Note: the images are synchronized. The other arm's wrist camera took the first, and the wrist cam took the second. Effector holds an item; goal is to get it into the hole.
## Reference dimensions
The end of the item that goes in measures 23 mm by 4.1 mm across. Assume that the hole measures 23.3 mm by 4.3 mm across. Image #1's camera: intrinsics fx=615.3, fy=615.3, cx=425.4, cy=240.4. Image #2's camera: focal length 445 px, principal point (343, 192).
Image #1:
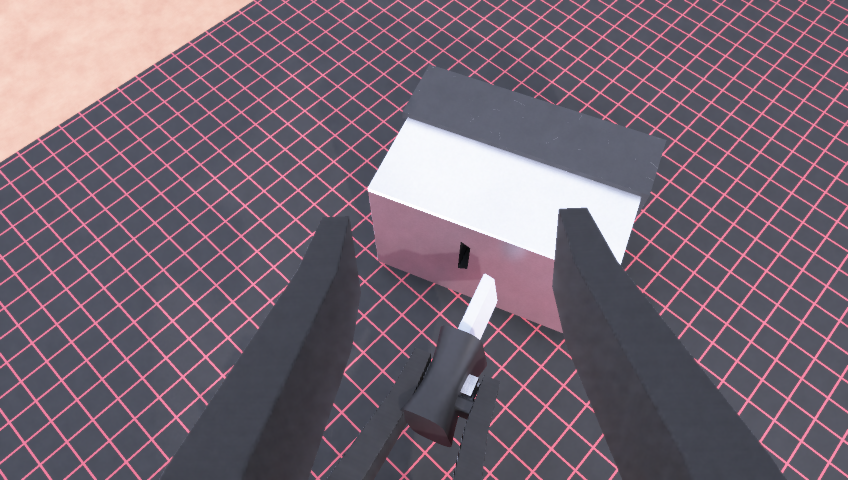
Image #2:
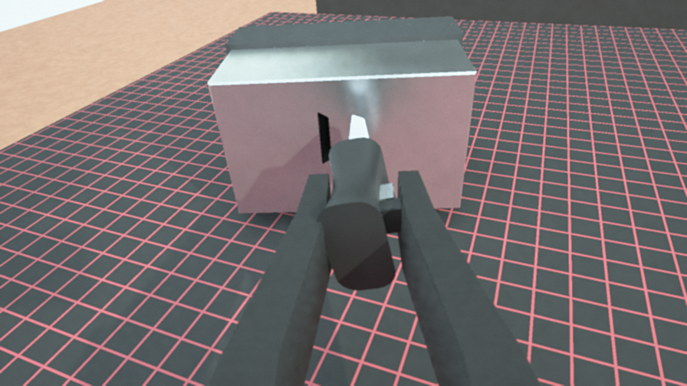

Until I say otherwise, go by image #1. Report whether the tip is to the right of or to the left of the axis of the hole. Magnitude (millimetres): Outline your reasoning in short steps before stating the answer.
Tip at (491, 288), hole at (463, 257)
Gap along the axis ≈ 11.1 mm
Pushed straight in, it lands at (500, 265)
Its miss has a component of 37.3 px to the right
Scale that way ≈ 2.47 px/mm
Offset = 37.3 / 2.47 = 15.1 mm
So: 15.1 mm right

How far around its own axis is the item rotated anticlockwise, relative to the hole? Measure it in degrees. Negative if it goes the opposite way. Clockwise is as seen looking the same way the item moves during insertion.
11

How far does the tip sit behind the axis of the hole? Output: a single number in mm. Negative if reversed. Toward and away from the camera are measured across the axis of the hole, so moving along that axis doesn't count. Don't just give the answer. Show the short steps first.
Image #1: tip at (491, 288), hole at (463, 257)
Image #2: tip at (364, 140), hole at (325, 138)
Let g be the gap along the axis, d the offset away from image #1's camera, and s the offset to the right in image #1
s ≈ 15.1 mm
In image #1 it looks 7.0 mm out along the axis: 0.9 g + 0.44 d - 0.01 s = 7.0
In image #2 it looks -1.3 mm out along the axis: 0.48 g + 0.87 d - 0.08 s = -1.3
Solving: g = 11.0 mm, d = -6.1 mm
So: -6.1

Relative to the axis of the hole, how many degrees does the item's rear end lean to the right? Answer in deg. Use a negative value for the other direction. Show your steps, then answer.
Tip at (491, 288)
50 mm back along its center line: (438, 404)
If it were straight, that would be at (442, 406)
The difference has a component of 5.4 px to the left
At about 2.82 px/mm, that's 5.4 / 2.82 = 1.9 mm
Its rear end leans asin(1.9 / 50) = 2° that way, so its tip points to the right
So: -2
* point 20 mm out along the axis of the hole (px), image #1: (445, 298)
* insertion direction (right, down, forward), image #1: [0.39, -0.81, 0.44]
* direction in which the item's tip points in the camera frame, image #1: [0.43, -0.79, 0.44]
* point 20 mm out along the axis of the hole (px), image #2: (321, 165)
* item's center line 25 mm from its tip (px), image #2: (362, 177)
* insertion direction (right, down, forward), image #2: [0.03, -0.58, 0.81]
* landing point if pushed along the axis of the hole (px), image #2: (363, 127)
